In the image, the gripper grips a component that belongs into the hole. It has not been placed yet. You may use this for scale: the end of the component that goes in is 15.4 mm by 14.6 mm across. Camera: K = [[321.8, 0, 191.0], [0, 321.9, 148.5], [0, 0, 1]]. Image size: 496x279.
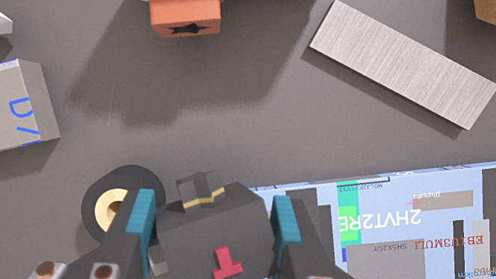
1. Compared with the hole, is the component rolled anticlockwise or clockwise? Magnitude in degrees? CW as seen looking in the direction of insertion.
Clockwise, 12 degrees
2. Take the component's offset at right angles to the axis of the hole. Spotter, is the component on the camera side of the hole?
Yes
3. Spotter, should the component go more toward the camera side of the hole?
No
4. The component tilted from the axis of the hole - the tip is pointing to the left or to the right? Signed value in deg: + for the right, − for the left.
-12
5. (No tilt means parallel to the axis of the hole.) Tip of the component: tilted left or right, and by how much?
Left by 12°
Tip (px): [195, 176]
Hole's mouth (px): [188, 29]
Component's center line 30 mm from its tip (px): [219, 259]
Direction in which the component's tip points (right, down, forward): [-0.28, -0.95, -0.12]
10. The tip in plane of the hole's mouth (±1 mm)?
No
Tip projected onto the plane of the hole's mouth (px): [184, 23]
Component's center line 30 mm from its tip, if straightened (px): [201, 262]
